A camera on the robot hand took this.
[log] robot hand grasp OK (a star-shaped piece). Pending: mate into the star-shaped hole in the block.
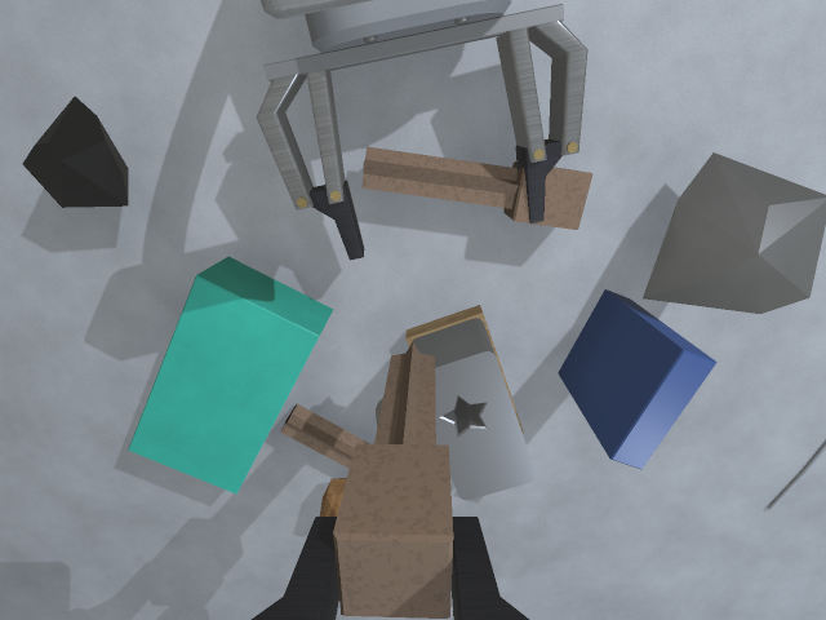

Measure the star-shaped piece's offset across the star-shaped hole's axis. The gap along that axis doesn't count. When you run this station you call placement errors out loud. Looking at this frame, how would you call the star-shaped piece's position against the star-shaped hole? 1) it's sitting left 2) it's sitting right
1
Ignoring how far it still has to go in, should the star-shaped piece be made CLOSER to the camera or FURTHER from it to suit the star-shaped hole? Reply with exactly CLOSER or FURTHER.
FURTHER
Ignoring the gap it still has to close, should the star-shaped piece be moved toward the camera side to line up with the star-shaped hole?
No
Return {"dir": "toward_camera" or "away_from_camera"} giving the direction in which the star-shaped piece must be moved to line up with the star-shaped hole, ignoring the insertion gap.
{"dir": "away_from_camera"}
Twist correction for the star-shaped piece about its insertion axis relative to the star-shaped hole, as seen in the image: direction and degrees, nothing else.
counterclockwise 20°
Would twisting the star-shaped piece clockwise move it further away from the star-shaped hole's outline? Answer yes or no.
Yes
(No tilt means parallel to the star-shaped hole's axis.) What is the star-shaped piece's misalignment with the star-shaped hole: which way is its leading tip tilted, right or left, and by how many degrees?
Right, 2 degrees
